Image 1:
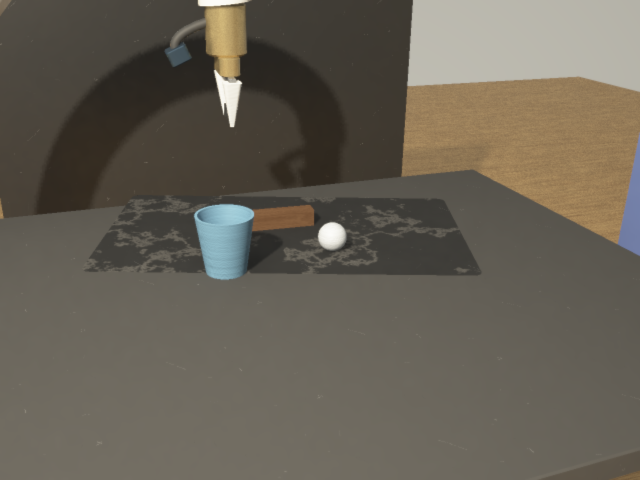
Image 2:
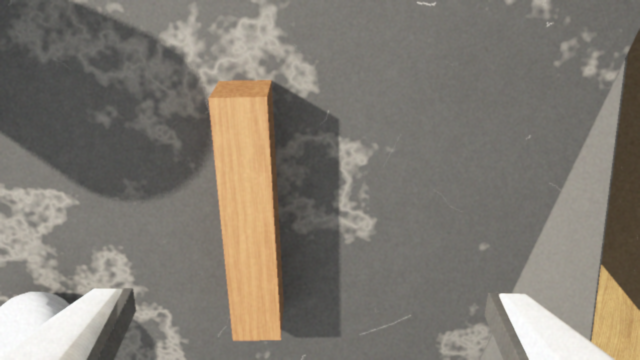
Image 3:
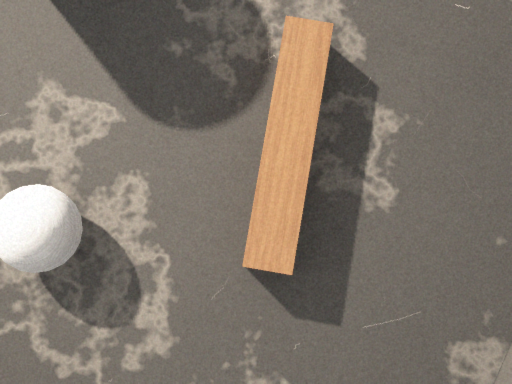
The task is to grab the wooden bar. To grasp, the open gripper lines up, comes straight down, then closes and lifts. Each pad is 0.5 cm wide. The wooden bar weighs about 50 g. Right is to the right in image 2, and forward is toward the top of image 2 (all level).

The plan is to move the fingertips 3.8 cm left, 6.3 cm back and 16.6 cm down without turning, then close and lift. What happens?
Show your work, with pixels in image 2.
Open fingertips: (171, 202) and (305, 204)
Their height above the table: 0.5 cm
Way in: clear.
The fingers overlap it by 2.3 cm from their tips.
Width at the pads: 2.4 cm
Once gripped, the pads press on it head-on.
Weight: about 50 g
Center of mass: (251, 216), 0.2 cm horizontally from the middle of where it's gripped
The pads can hold that.
Answer: It's held firmly, and lifts cleanly.
